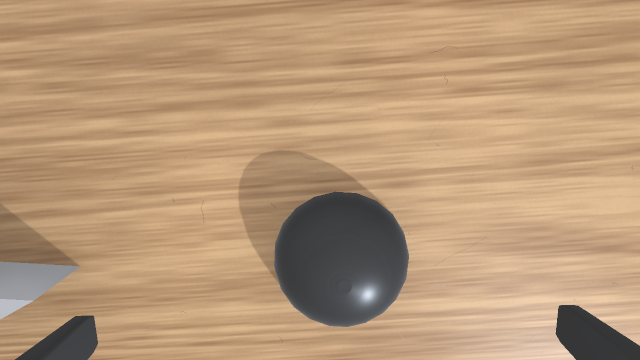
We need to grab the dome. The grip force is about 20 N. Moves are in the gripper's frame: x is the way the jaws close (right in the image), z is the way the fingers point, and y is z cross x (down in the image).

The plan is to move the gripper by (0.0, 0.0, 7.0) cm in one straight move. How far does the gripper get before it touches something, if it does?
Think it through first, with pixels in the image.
Path of the gripper's tip: (325, 325) to (323, 222)
Height above the table: 5.7 cm to -1.3 cm
After 5.8 cm, a finger hits the table at (465, 221).
Answer: About 5.8 cm
